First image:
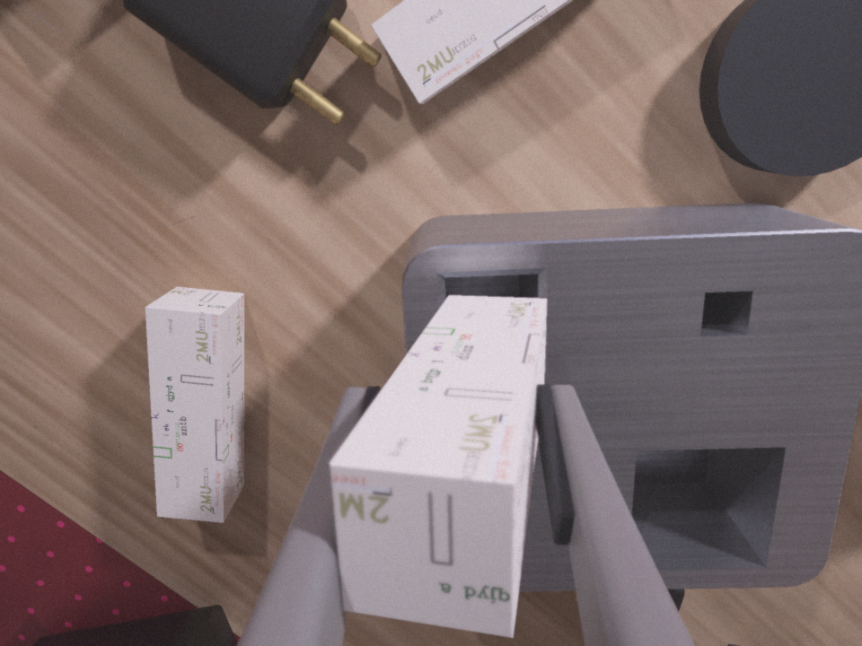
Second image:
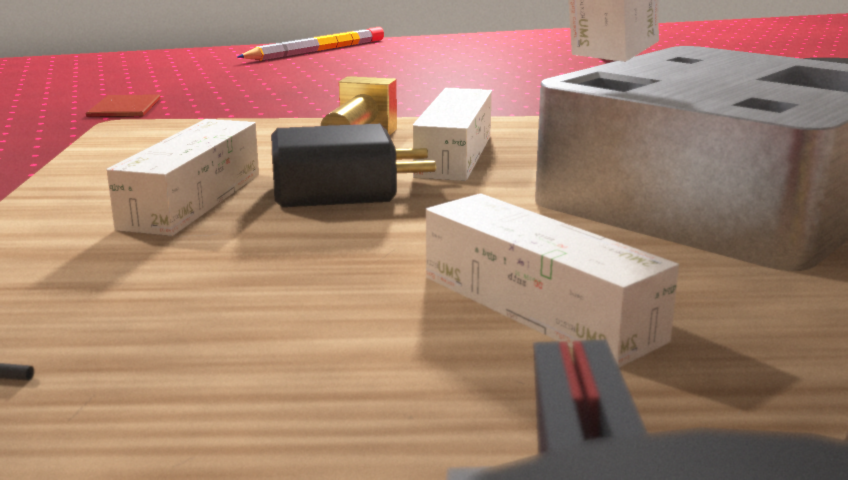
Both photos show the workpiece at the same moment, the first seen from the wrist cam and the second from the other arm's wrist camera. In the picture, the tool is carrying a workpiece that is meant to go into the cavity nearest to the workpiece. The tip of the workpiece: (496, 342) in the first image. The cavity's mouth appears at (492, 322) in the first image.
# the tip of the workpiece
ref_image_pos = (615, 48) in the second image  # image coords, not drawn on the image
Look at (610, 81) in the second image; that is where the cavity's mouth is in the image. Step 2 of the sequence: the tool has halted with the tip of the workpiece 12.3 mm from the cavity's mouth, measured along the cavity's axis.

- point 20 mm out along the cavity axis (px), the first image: (499, 350)
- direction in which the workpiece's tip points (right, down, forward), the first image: [0.23, -0.31, 0.92]
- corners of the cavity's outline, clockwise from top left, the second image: (566, 81), (600, 72), (654, 80), (622, 90)
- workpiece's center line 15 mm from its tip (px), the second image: (613, 8)
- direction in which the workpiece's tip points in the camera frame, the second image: [0.14, 0.86, 0.49]
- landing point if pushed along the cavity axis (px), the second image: (612, 81)
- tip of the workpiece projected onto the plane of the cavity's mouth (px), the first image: (492, 325)
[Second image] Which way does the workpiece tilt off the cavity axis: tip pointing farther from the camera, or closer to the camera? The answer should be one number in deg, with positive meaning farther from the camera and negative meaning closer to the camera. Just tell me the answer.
10
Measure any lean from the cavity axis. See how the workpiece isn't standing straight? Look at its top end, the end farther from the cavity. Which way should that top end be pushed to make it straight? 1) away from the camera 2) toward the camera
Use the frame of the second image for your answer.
1
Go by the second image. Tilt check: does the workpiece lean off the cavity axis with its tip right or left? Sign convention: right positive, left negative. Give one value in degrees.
6
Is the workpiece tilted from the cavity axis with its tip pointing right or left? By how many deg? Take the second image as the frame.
right, 6 degrees
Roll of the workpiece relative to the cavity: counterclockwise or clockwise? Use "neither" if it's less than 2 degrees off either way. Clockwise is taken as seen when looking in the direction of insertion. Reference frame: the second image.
neither
